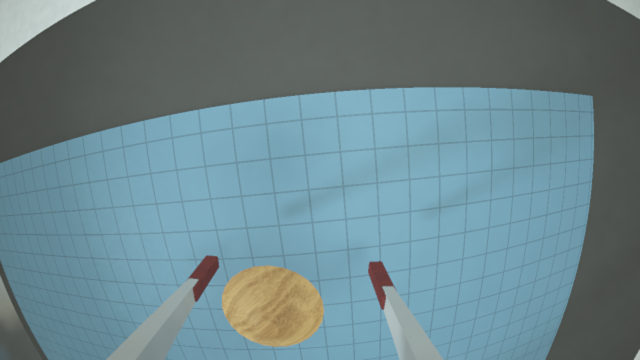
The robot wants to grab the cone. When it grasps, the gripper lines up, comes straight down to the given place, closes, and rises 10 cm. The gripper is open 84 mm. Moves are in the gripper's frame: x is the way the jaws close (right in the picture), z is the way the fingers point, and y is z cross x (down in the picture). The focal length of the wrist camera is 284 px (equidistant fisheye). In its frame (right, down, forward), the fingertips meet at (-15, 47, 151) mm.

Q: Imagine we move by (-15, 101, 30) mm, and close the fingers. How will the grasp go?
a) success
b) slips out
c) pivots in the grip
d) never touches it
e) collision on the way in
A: d
